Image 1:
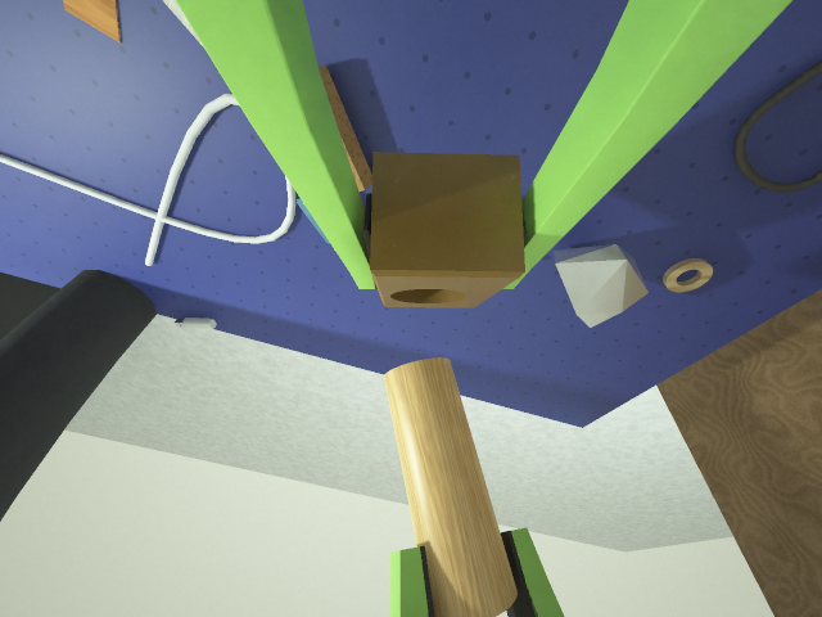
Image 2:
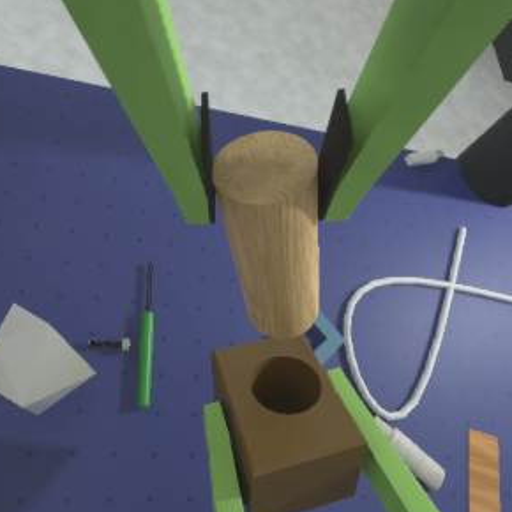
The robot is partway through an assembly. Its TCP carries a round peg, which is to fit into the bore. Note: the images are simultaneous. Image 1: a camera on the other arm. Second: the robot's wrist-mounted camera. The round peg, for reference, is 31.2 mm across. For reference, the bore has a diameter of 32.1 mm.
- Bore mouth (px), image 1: [428, 297]
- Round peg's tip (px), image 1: [417, 369]
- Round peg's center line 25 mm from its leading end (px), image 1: [431, 425]
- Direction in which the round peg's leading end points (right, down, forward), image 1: [-0.23, -0.88, 0.41]
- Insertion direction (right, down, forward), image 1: [0.01, -0.99, 0.15]
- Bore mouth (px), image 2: [285, 383]
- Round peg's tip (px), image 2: [282, 306]
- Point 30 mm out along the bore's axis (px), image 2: [289, 335]
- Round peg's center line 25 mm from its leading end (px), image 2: [278, 275]
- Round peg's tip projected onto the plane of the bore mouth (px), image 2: [279, 354]
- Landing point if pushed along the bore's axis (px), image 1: [417, 303]
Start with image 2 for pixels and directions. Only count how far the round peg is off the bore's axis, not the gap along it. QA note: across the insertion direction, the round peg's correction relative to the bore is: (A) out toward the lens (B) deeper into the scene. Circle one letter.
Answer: A
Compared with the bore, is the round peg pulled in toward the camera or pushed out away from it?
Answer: Pushed out
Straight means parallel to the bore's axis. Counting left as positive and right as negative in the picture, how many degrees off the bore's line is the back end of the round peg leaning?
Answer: 5.3°
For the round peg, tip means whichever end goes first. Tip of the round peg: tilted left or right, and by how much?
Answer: Right by 5.3°
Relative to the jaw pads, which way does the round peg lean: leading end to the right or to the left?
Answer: Right
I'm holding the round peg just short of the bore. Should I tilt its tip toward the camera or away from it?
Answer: Toward the camera.
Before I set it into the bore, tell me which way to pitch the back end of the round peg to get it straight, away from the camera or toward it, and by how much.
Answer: Away from the camera by 20.2°
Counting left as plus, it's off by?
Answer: 3 mm
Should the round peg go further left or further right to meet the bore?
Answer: right
